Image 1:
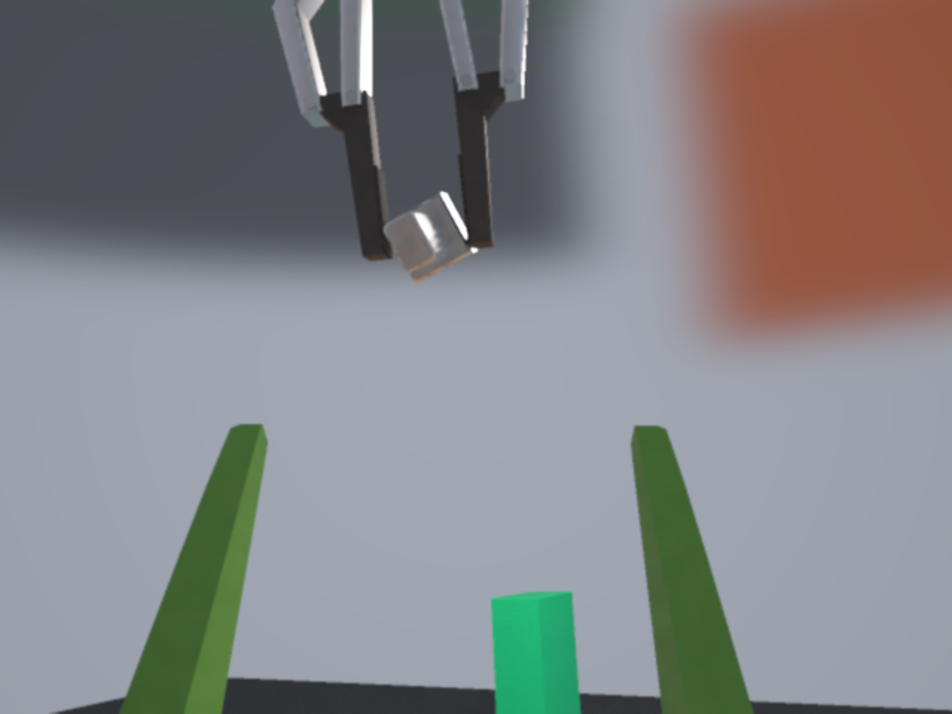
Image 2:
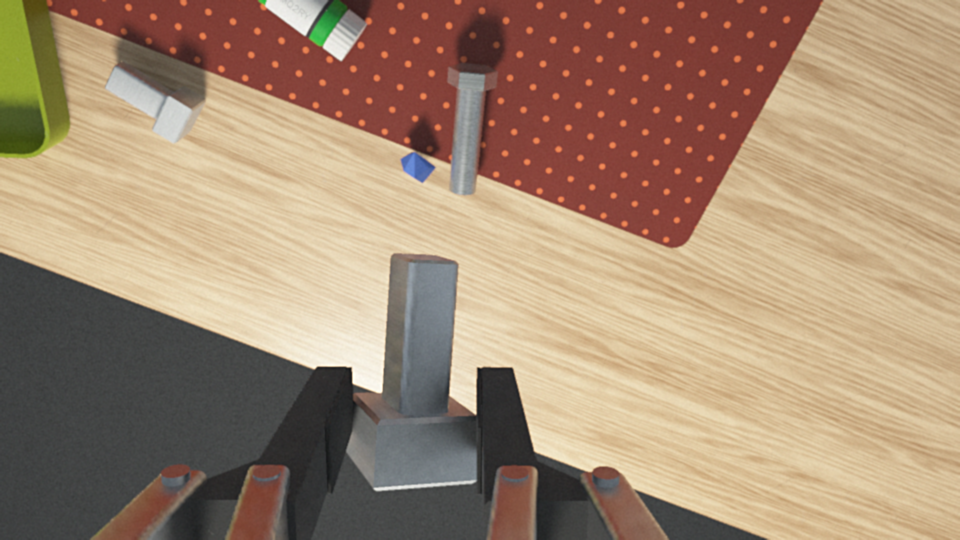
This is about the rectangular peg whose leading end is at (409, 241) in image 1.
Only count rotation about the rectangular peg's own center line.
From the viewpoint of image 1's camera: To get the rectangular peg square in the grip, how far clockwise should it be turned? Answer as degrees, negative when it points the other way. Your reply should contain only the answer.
+22.3

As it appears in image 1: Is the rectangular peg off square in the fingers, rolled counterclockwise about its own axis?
Yes

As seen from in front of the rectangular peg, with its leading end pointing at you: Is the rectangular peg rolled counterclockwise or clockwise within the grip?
Counterclockwise

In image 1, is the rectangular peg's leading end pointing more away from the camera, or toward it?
Toward

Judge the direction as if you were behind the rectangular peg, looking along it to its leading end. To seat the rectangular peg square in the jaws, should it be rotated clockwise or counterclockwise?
Counterclockwise
